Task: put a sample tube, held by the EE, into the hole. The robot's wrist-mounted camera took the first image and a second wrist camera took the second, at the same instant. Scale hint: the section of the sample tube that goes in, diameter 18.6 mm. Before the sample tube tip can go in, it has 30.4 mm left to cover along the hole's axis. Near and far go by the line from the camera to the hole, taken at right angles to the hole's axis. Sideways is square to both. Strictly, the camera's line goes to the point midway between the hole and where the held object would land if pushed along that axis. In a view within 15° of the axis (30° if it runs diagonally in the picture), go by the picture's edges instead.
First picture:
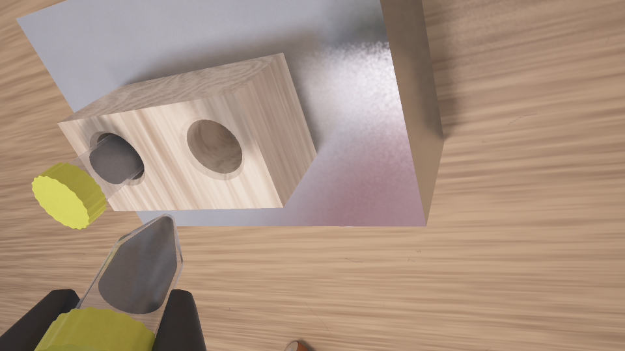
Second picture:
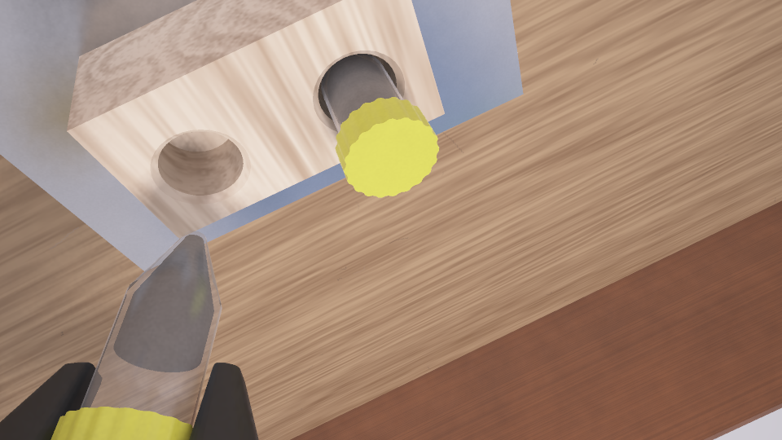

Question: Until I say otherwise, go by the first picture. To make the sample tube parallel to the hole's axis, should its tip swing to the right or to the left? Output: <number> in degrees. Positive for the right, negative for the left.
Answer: 11
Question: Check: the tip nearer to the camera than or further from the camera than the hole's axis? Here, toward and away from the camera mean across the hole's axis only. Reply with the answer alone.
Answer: Further
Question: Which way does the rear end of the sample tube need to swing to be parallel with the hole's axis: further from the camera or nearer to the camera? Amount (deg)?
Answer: 16° further
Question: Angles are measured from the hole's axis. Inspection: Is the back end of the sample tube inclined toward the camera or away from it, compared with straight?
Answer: The back end is inclined 16° toward the camera.
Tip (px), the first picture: (167,219)
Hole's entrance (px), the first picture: (211,150)
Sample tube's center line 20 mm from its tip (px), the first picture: (143,268)
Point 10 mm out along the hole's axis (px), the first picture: (195,165)
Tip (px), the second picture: (195,237)
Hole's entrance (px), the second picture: (202,169)
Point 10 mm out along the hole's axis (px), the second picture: (205,193)
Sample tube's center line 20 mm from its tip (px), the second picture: (170,316)
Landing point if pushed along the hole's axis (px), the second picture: (188,154)
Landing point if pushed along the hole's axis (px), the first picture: (219,164)
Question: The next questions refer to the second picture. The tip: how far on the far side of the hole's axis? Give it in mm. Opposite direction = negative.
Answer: -5.1
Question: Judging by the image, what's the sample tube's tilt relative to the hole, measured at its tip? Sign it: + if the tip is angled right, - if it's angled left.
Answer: 18°
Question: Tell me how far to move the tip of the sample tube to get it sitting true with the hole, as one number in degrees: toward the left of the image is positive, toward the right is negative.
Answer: 18°
